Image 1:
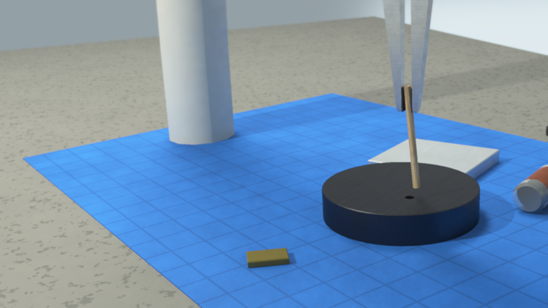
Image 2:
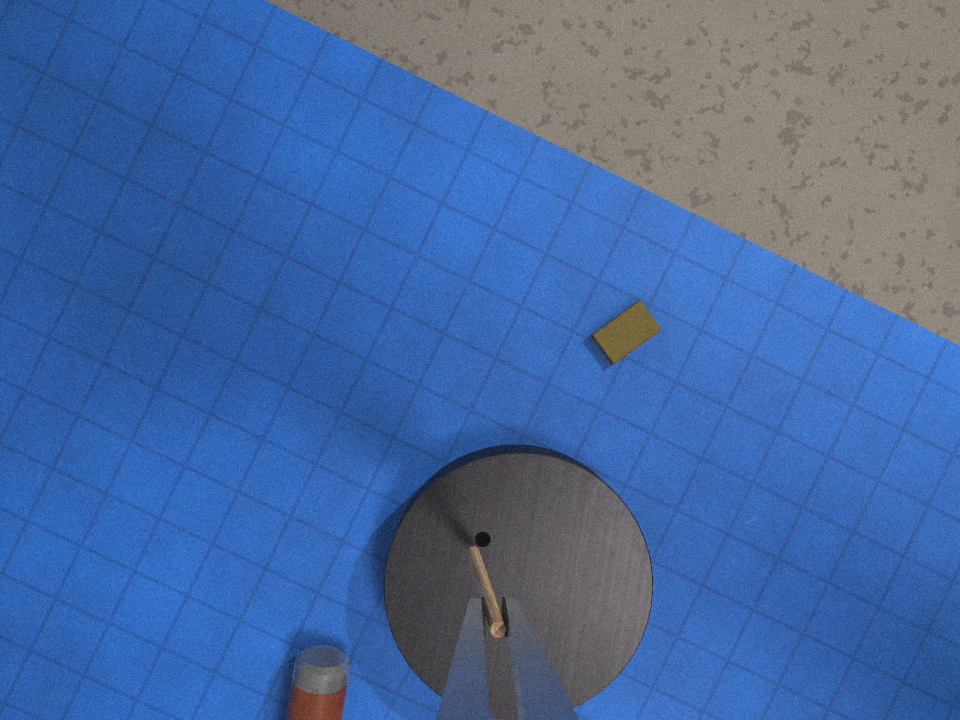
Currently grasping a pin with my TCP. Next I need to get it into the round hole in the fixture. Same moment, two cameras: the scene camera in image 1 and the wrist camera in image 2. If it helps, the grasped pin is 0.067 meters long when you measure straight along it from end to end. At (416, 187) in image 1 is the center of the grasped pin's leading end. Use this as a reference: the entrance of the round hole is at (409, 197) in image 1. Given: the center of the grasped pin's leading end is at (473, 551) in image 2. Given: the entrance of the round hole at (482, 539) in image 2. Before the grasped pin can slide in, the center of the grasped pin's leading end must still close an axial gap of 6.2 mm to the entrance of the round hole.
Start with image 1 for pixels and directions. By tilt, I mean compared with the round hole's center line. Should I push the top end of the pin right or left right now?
Right

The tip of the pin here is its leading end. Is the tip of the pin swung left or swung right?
It's swung right.

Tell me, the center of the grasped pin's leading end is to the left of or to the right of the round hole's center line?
Right

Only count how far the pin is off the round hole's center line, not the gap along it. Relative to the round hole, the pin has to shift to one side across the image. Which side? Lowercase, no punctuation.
left

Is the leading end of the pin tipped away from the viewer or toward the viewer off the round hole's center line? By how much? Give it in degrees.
Toward, 2.1°

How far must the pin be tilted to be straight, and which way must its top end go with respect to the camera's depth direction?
2.1 degrees, top end toward the camera

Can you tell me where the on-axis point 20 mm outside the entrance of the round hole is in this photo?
(409, 168)

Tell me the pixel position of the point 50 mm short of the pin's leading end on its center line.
(409, 112)

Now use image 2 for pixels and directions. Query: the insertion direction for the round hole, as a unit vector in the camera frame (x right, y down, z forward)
[-0.02, -0.02, 1.00]

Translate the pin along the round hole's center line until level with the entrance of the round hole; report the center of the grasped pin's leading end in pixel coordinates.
(472, 546)

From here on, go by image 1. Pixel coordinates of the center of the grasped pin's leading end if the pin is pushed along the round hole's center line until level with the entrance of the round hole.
(416, 196)

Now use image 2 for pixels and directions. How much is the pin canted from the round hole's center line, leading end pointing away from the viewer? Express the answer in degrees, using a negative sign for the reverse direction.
-0.7
